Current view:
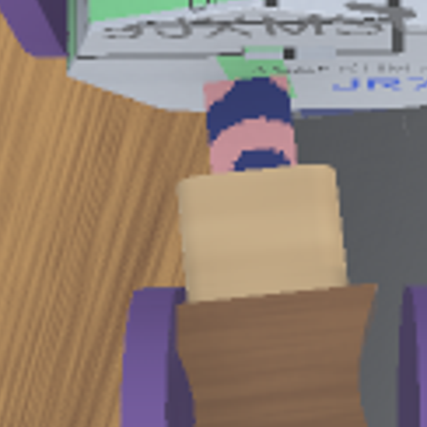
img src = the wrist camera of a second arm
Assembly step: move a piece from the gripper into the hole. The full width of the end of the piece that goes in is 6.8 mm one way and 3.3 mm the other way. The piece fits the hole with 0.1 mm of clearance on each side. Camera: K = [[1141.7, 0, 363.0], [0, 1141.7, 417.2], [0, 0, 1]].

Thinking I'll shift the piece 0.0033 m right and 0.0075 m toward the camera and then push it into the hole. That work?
Not yet. Swing the piece's back end 5.0° left and 12.3° away from the camera, pivoting on its tip. Turn it 2.8° counterclockwise, as seen from its back end. Then make that move, and push it straight in.
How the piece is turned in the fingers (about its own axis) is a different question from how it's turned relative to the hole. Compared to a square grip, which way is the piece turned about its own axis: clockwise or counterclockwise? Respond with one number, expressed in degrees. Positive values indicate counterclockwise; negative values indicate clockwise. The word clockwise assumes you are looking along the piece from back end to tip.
1.6
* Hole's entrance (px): (289, 53)
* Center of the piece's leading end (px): (246, 87)
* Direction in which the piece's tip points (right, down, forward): [-0.11, -0.98, 0.16]
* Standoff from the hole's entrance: 0.0008 m
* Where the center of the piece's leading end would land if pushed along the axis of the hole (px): (246, 77)
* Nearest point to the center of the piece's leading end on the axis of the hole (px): (289, 64)
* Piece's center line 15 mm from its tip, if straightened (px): (249, 272)
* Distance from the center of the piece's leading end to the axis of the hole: 0.0082 m
